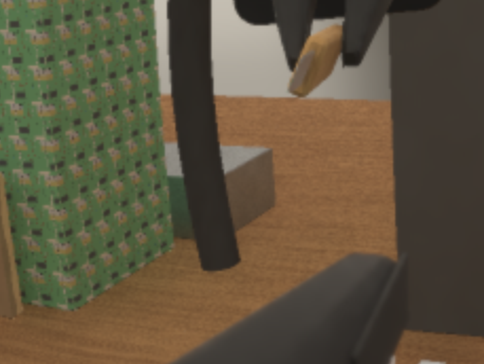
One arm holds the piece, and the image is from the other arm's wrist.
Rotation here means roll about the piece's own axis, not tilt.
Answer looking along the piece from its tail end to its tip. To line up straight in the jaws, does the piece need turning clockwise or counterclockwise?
Clockwise

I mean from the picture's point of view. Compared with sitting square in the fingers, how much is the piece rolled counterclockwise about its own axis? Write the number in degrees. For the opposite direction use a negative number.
-29

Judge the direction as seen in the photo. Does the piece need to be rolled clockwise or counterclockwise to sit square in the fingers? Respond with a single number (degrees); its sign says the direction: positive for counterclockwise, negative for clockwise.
29
